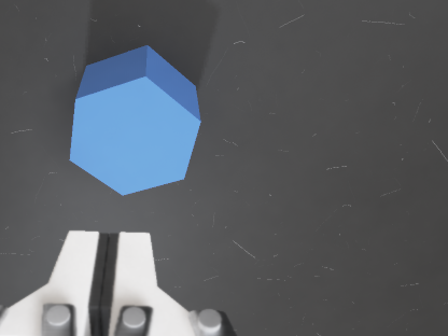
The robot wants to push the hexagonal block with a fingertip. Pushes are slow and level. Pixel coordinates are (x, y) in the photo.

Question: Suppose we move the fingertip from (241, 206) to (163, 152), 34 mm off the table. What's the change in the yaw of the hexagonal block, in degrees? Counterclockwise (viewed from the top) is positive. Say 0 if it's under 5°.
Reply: 0
